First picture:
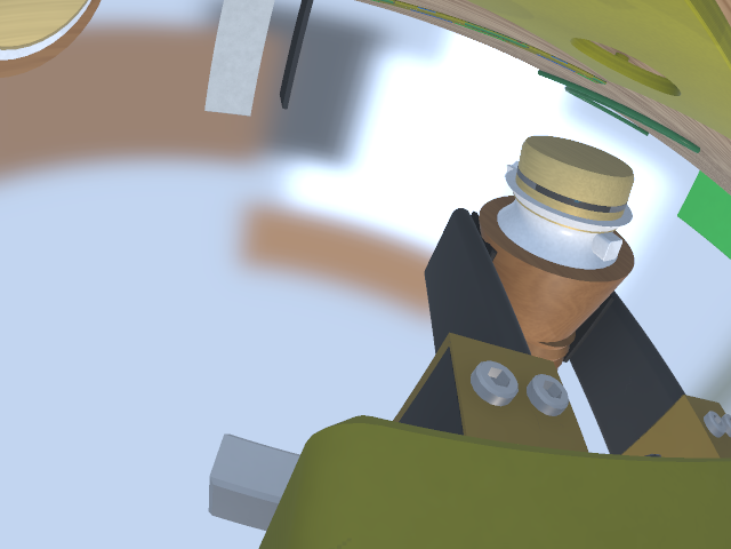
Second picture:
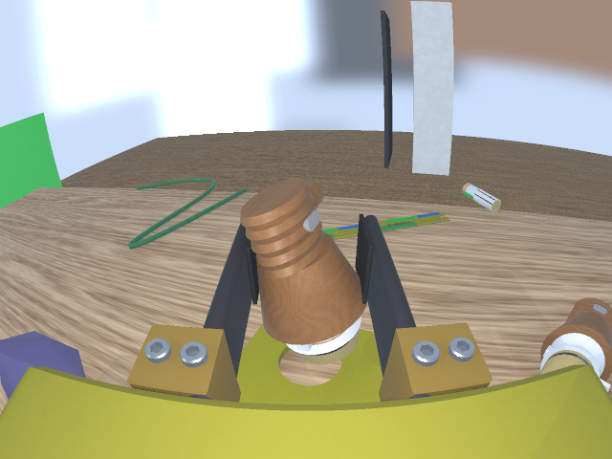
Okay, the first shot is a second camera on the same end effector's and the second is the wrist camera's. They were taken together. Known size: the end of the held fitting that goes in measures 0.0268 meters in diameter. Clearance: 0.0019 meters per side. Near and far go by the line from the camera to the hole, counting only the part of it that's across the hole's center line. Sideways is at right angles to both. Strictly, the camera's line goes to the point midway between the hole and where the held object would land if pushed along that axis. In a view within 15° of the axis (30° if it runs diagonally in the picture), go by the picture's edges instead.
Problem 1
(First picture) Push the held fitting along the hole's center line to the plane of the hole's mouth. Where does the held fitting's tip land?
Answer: [620, 53]

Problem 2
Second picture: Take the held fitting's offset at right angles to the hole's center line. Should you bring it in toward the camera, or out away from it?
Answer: Out away from it

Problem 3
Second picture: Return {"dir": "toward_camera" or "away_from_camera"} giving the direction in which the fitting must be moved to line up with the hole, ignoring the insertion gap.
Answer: {"dir": "away_from_camera"}

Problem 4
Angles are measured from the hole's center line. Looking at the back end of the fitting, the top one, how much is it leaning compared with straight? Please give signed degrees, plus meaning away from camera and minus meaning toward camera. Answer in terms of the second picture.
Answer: +3°

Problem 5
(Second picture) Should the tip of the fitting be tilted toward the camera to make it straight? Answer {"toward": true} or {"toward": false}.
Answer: {"toward": false}

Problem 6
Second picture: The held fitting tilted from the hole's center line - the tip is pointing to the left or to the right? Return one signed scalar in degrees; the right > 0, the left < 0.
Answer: 13

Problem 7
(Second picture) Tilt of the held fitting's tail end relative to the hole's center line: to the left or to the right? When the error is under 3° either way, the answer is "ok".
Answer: Left

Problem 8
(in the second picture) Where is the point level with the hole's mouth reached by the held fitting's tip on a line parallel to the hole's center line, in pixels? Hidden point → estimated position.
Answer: [328, 376]

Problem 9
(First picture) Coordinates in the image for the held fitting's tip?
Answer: [580, 153]

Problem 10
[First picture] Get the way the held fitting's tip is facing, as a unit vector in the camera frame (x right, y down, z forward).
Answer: [0.03, -0.82, -0.57]

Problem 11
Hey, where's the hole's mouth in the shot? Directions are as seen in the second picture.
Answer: [310, 360]

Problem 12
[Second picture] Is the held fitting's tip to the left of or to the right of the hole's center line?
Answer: Right

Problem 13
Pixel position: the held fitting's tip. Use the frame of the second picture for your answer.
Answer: [327, 340]

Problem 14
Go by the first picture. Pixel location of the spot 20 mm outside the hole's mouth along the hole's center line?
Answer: [597, 137]

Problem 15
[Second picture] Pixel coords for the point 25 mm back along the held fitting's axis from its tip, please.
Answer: [310, 293]

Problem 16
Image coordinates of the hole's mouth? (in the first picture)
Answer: [625, 66]

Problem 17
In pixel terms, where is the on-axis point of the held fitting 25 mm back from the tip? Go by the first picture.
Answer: [553, 249]

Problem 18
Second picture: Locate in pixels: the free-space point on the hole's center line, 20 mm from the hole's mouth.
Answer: [307, 332]

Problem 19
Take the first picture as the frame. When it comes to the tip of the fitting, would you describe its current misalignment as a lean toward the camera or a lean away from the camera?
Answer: Toward

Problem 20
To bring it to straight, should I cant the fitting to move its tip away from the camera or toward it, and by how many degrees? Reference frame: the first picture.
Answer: Tip away from the camera, 9°
